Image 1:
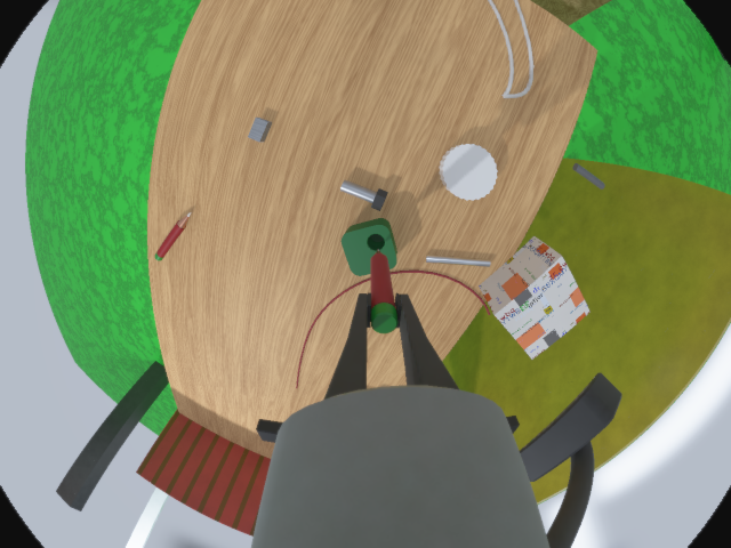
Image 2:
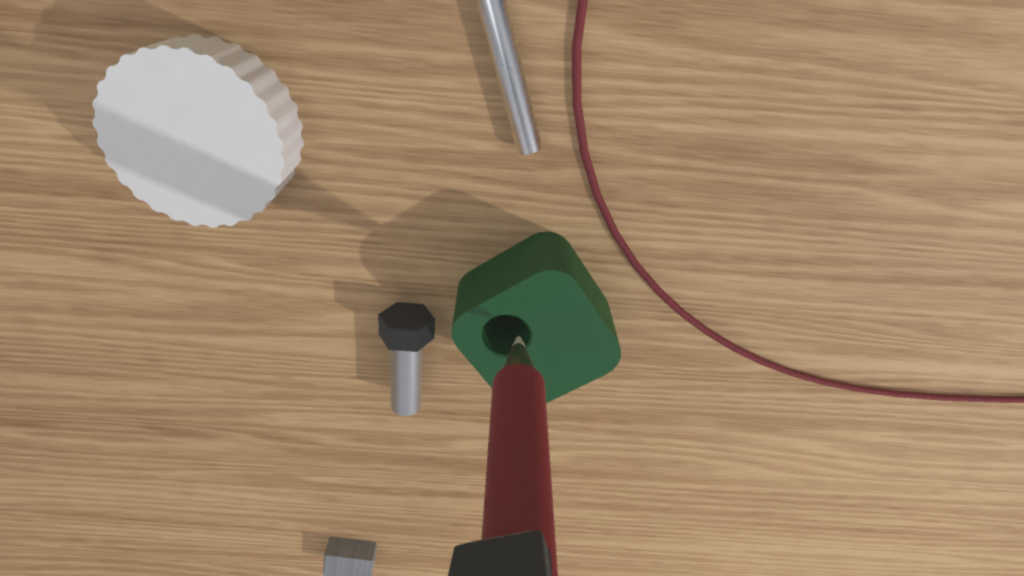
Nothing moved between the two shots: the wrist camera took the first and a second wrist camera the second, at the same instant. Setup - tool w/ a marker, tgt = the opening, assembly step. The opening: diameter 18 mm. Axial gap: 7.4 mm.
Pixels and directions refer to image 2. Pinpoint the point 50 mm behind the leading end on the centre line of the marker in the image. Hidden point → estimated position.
[518, 428]
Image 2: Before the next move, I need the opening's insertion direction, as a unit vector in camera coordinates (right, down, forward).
[0.00, -0.51, 0.86]
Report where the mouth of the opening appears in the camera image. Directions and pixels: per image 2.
[505, 336]
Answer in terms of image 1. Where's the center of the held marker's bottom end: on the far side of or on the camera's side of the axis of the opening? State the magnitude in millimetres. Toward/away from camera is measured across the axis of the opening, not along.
far side, 5 mm
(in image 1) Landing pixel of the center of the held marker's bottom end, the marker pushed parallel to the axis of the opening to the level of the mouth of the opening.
[378, 247]
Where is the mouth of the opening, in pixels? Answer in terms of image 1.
[375, 242]
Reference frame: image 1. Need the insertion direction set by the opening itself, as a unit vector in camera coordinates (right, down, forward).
[0.11, -0.43, 0.90]
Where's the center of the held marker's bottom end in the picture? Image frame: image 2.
[518, 338]
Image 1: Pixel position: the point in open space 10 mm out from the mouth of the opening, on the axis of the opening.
[375, 245]
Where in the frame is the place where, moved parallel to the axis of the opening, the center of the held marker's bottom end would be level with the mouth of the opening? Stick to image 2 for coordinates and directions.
[518, 326]
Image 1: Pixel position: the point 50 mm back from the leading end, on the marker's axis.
[380, 271]
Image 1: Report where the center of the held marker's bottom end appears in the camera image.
[378, 250]
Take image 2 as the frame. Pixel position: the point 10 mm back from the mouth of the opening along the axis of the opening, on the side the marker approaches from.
[505, 352]
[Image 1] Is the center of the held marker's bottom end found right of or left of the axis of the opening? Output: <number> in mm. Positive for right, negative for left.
4
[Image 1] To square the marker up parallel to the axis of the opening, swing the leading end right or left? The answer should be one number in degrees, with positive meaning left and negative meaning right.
-6
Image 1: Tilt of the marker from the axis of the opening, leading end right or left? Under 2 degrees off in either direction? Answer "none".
left
